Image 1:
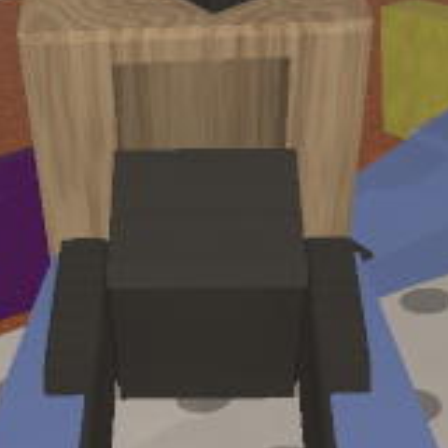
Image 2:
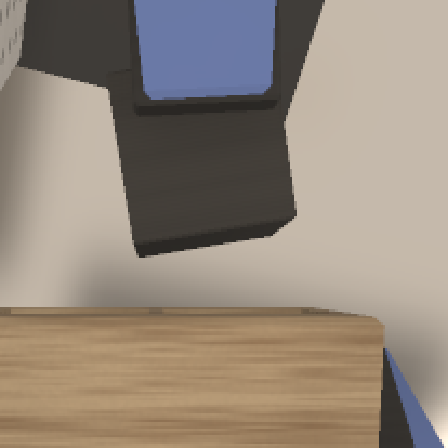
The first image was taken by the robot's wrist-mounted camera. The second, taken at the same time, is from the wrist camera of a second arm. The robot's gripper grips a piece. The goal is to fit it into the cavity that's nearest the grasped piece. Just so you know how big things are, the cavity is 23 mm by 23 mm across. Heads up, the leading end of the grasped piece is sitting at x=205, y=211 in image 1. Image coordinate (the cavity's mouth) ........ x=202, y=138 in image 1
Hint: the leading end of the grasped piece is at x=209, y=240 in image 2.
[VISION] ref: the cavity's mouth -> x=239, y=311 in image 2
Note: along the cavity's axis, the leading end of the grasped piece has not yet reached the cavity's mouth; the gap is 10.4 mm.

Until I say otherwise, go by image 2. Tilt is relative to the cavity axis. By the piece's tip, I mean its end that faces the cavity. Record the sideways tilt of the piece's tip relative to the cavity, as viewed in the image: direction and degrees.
Right, 9.4°
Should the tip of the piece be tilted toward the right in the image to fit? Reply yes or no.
no
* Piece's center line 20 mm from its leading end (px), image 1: x=206, y=330
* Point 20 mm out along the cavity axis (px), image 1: x=211, y=227
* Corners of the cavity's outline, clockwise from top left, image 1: x=111, y=63, x=290, y=56, x=282, y=205, x=123, y=212
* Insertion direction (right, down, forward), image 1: [-0.05, -0.70, 0.72]
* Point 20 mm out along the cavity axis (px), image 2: x=242, y=172
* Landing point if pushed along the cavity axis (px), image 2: x=208, y=310
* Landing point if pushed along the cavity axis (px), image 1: x=200, y=167
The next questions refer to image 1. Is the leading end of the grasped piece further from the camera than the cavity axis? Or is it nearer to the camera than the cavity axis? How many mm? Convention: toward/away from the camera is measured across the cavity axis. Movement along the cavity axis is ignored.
Further, 5 mm
